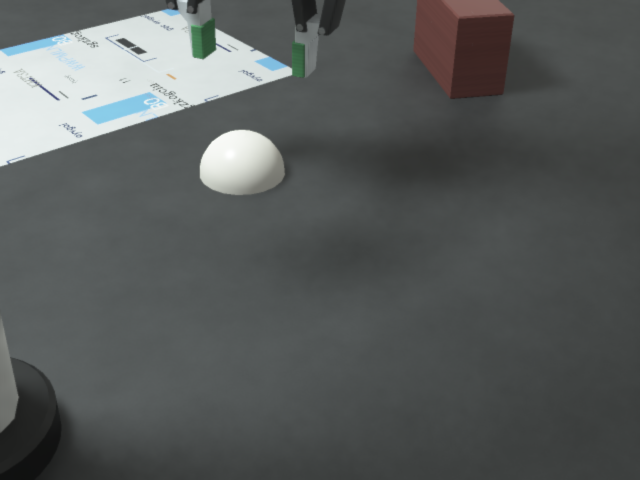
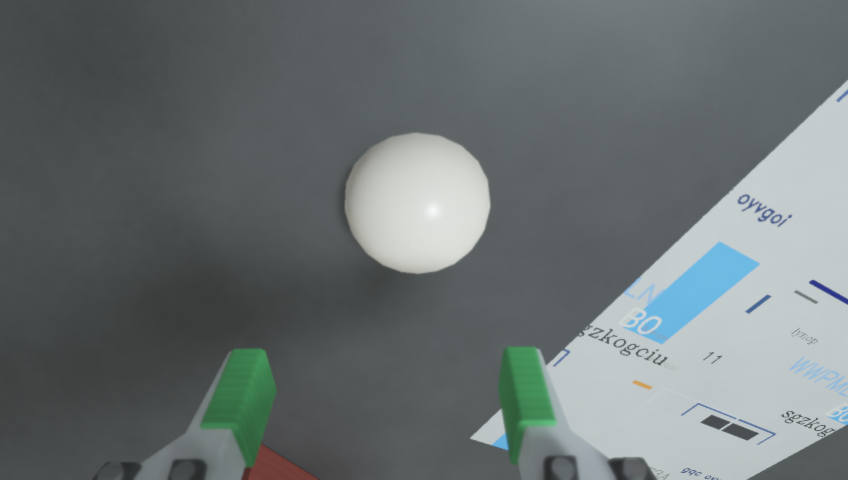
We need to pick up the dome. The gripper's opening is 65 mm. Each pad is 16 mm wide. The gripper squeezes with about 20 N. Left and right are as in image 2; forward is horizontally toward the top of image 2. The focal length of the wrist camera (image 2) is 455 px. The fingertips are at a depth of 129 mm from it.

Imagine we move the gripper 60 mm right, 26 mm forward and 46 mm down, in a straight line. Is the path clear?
Yes.

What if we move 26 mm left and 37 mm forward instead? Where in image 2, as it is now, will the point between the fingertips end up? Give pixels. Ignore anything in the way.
(268, 267)
